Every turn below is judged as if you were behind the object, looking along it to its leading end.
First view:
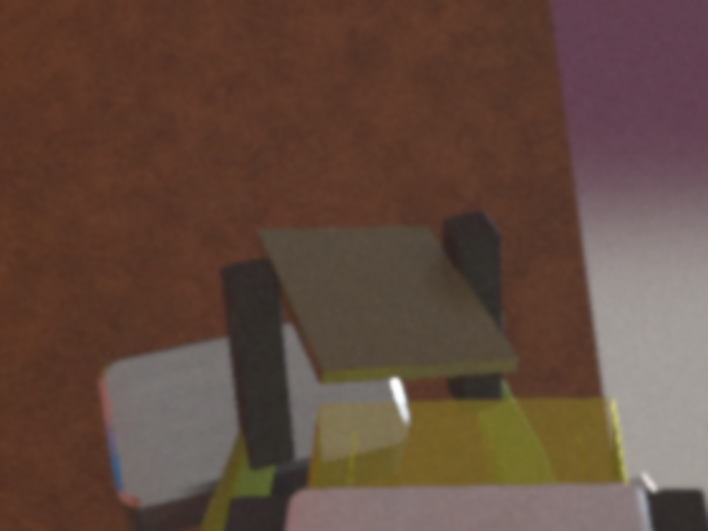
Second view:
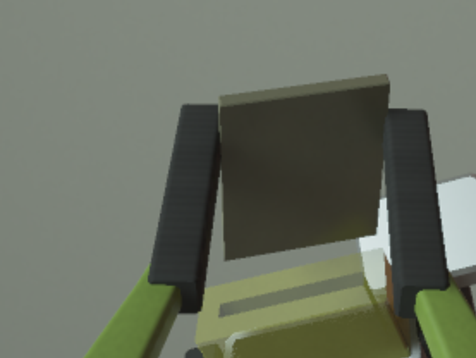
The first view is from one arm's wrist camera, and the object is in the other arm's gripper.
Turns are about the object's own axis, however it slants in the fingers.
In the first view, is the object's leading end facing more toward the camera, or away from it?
toward

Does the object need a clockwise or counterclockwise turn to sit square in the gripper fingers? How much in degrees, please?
clockwise, 12 degrees

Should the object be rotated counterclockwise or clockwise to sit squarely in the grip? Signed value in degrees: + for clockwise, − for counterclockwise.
+12
